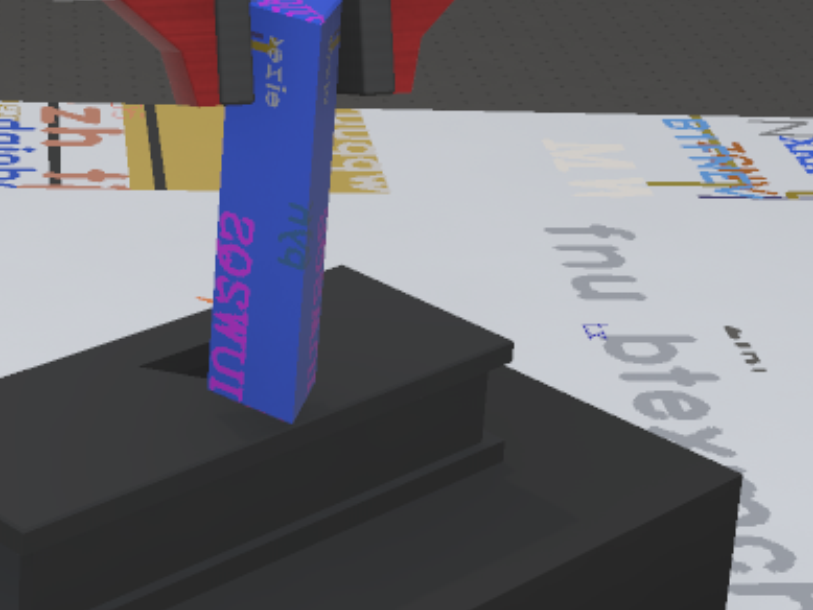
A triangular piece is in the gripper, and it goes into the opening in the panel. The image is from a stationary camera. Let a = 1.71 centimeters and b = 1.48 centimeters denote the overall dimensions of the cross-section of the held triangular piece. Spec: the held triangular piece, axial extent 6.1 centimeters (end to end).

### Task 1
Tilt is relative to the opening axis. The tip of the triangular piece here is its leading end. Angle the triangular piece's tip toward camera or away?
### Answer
away
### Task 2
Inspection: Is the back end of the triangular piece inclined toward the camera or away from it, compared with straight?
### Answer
The back end is inclined 3° away from the camera.
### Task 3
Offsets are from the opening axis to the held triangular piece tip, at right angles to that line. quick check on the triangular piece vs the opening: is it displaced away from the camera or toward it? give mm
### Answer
toward the camera, 17.2 mm
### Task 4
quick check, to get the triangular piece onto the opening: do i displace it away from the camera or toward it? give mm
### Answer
away from the camera, 17.2 mm
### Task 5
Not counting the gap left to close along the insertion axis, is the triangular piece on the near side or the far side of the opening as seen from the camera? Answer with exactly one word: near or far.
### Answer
near
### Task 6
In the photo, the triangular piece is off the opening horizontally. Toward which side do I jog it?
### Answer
The left side
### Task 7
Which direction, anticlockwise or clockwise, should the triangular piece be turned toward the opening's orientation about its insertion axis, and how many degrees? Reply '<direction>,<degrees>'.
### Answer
anticlockwise,26
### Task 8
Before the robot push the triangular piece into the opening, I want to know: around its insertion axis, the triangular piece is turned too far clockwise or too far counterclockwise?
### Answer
Too far clockwise
